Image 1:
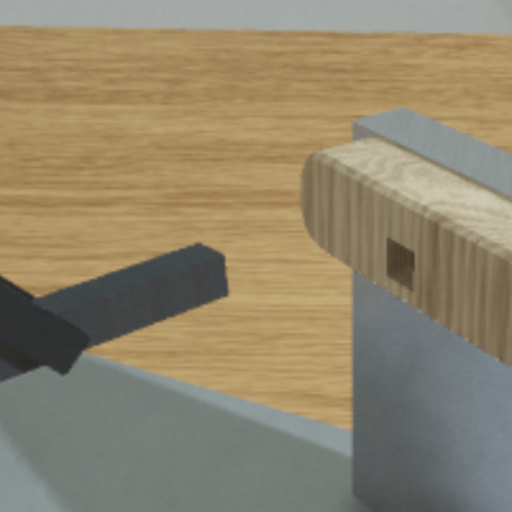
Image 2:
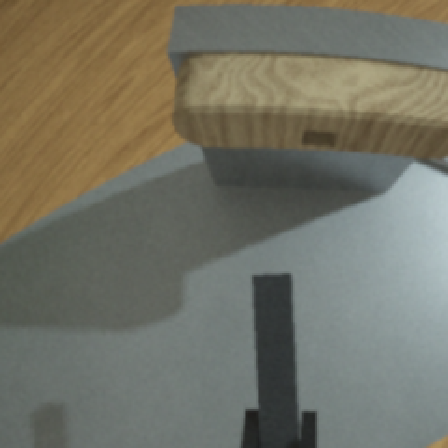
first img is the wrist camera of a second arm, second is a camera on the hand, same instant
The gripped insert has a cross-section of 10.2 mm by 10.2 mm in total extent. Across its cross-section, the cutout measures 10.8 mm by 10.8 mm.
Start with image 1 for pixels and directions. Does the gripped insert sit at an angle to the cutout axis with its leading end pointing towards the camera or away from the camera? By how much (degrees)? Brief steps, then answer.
If it were straight, the gripped insert would be seen about 65° from end-on
It's seen about 62° from end-on
Its tail end leans 65 - 62 = 3° towards the camera, so its leading end points away from the camera
=> 3 deg away
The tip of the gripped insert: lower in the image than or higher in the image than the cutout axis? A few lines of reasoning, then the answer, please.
Leading end at (214, 268), cutout at (400, 264)
Gap along the axis ≈ 44.3 mm
Pushed straight in, it lands at (368, 219)
Its miss has a component of 52.2 px up in the image
Scale that way ≈ 4.07 px/mm
Offset = 52.2 / 4.07 = 12.8 mm
=> Higher
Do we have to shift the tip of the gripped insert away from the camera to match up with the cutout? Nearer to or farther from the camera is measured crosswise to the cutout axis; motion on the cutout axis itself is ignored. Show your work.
Image 1: leading end at (214, 268), cutout at (400, 264)
Image 2: leading end at (273, 276), cutout at (320, 138)
Let g be the gap along the axis, d the offset away from image 1's camera, and s the offset downward in image 1
s ≈ -12.8 mm
In image 1 it looks 40.4 mm out along the axis: 0.83 g + 0.56 d + 0.02 s = 40.4
In image 2 it looks -12.1 mm across the axis (right is positive): -0.9 d + 0.44 s = -12.1
Solving: g = 44.1 mm, d = 7.2 mm
=> No
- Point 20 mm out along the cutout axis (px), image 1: (333, 287)
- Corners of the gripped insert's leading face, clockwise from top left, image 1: (199, 242), (224, 254), (229, 295), (204, 282)
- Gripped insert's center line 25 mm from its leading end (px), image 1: (118, 303)
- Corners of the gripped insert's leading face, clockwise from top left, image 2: (252, 275), (291, 273), (292, 277), (256, 279)
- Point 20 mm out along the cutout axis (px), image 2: (319, 199)
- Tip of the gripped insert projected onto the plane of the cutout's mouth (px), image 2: (278, 127)
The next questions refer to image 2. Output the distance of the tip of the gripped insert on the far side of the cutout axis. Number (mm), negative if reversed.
-7.8
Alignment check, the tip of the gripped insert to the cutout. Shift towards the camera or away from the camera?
Away
